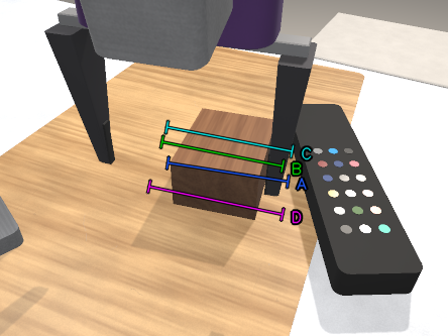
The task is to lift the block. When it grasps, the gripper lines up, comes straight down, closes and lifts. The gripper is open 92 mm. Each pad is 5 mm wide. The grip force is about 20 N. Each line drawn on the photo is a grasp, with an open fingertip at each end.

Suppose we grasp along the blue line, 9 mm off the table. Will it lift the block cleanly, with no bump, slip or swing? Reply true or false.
true
